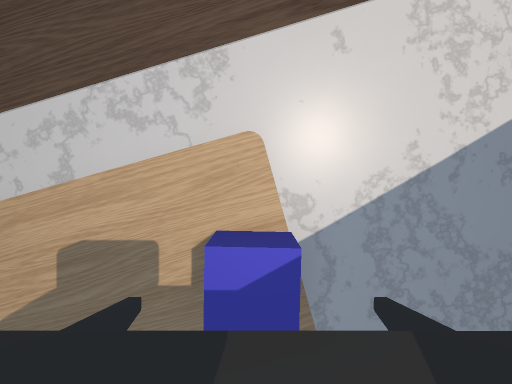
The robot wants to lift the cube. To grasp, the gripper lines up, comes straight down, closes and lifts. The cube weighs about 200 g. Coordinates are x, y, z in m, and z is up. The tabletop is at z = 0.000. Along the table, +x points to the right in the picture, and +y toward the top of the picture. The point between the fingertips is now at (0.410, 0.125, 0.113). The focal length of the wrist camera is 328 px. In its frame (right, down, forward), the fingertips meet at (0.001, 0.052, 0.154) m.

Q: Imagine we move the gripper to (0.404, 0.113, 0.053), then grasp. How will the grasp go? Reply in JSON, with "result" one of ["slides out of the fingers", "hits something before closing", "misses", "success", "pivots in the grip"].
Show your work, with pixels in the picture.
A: Open fingertips: (164, 286) and (331, 287)
Their height above the table: 0.053 m
Way in: clear.
The fingers overlap it by 0.007 m from their tips.
Width at the pads: 0.060 m
Once gripped, the pads press on it head-on.
Weight: about 200 g
Center of mass: (252, 280), 0.003 m horizontally from the middle of where it's gripped
The pads can hold that.
Answer: {"result": "success"}

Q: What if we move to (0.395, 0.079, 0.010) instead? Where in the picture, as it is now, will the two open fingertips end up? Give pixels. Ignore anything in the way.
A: (168, 310) and (306, 310)

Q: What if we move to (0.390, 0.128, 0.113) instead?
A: (99, 296) and (331, 296)

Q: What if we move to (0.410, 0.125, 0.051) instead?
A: (174, 266) and (340, 266)
